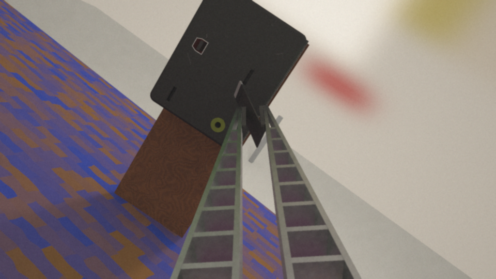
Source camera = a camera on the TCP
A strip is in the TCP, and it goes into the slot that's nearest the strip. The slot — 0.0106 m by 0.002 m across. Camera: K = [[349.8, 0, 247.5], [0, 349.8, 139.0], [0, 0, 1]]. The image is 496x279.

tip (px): [237, 88]
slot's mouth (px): [248, 77]
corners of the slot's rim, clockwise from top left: [251, 69], [253, 71], [244, 85], [242, 83]
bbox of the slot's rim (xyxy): [242, 69, 253, 85]
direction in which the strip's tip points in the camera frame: [-0.24, -0.60, 0.76]
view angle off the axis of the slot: 7 deg
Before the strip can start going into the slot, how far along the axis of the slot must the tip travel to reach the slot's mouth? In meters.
Hard to tell when looking along the axis: roughly 0.0110 to 0.0360 m. A look from the side would help.
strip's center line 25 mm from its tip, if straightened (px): [230, 89]
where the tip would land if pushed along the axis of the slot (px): [242, 86]
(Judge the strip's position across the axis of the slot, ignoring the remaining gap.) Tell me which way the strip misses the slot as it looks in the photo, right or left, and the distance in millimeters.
Left, 3.3 millimeters
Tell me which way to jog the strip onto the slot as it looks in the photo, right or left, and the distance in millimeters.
Right, 3.3 millimeters
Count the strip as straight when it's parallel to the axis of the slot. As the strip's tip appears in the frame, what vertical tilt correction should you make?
Tip tilted down
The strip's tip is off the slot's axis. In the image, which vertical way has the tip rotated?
Up
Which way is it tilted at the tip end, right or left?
left
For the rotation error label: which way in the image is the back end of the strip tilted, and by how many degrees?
Right, 20°
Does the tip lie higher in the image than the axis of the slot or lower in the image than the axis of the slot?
lower
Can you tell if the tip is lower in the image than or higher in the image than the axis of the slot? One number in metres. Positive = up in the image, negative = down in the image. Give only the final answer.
-0.0061
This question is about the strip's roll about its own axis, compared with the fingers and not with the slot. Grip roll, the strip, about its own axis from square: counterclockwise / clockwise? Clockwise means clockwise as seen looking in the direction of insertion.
clockwise
